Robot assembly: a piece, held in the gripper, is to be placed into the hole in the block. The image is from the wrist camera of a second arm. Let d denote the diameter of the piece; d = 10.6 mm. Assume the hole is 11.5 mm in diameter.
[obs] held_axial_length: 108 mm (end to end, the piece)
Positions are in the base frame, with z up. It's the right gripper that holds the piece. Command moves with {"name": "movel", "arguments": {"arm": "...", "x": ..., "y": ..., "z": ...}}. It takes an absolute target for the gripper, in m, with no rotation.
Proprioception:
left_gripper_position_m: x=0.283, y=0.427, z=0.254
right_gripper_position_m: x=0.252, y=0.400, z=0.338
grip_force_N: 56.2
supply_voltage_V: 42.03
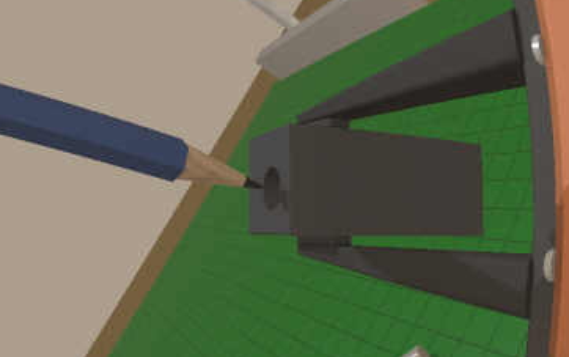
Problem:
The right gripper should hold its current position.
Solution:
{"name": "movel", "arguments": {"arm": "right", "x": 0.252, "y": 0.400, "z": 0.338}}
